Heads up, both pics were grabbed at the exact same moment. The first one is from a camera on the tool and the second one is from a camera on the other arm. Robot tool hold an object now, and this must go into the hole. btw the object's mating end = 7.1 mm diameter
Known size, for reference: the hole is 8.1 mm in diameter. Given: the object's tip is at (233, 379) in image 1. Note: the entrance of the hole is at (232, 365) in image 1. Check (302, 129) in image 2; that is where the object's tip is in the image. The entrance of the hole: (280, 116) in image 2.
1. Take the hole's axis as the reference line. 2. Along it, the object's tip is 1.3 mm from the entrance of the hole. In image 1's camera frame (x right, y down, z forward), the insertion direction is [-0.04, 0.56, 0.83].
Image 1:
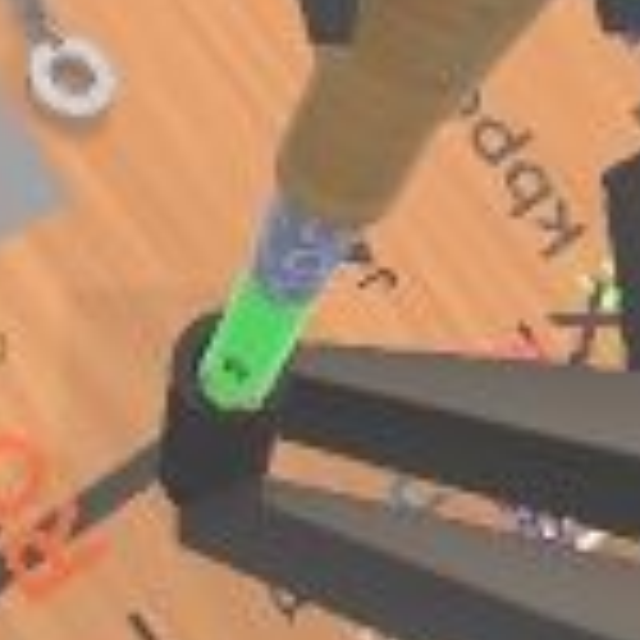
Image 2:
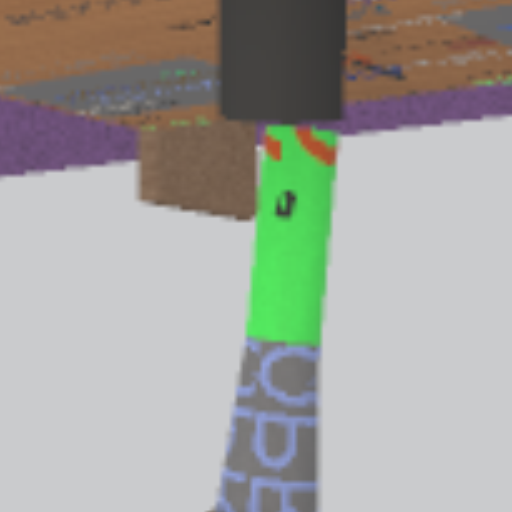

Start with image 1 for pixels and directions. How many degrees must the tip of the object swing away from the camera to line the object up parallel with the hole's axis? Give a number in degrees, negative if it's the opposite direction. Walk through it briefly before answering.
If it were straight, the object would be seen about 23° from end-on
It's seen about 32° from end-on
Its rear end leans 32 - 23 = 9° away from the camera, so its tip points toward the camera
Answer: 9

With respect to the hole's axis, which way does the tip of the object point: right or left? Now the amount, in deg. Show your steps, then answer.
Tip at (233, 379)
50 mm back along its center line: (381, 86)
If it were straight, that would be at (281, 138)
The difference has a component of 89.0 px right
At about 12.31 px/mm, that's 89.0 / 12.31 = 7.2 mm
Its rear end leans asin(7.2 / 50) = 8° that way, so its tip points left
Answer: Left, 8 deg

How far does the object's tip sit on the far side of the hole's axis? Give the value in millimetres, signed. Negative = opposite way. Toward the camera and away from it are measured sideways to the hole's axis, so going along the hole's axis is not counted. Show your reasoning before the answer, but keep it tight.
Image 1: tip at (233, 379), hole at (232, 365)
Image 2: tip at (302, 129), hole at (280, 116)
Let g be the gap along the axis, d the offset away from image 1's camera, and s the offset to the right in image 1
s ≈ 0.4 mm
In image 1 it looks -1.4 mm out along the axis: 0.4 g + 0.92 d = -1.4
In image 2 it looks 1.3 mm out along the axis: 0.99 g + 0.04 d + 0.12 s = 1.3
Solving: g = 1.3 mm, d = -2.1 mm
Answer: -2.1
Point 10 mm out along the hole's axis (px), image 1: (240, 324)
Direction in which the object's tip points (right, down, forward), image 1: [-0.21, 0.64, 0.74]
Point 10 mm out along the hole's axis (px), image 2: (280, 218)
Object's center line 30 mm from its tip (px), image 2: (273, 446)
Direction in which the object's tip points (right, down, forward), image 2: [0.12, -0.98, 0.16]
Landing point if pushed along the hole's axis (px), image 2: (302, 116)
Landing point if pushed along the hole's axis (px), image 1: (232, 384)
